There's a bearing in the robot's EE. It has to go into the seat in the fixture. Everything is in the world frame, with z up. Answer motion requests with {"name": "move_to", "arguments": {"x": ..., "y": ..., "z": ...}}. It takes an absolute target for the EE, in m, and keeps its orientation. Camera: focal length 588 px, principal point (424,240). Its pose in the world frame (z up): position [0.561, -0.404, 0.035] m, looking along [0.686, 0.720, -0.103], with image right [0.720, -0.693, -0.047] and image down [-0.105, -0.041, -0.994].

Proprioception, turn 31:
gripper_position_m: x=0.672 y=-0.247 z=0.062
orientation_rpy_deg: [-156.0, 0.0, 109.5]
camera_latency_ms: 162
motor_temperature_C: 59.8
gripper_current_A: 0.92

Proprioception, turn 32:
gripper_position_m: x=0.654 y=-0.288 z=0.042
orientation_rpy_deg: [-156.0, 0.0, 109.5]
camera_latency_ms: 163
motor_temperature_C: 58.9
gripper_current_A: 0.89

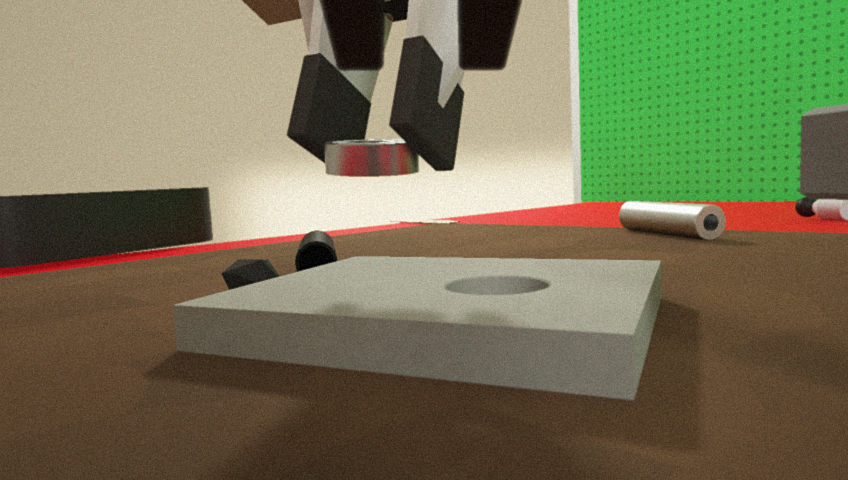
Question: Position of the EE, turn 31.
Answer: x=0.672 y=-0.247 z=0.062

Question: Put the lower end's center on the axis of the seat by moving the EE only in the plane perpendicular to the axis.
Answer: {"name": "move_to", "arguments": {"x": 0.664, "y": -0.318, "z": 0.042}}
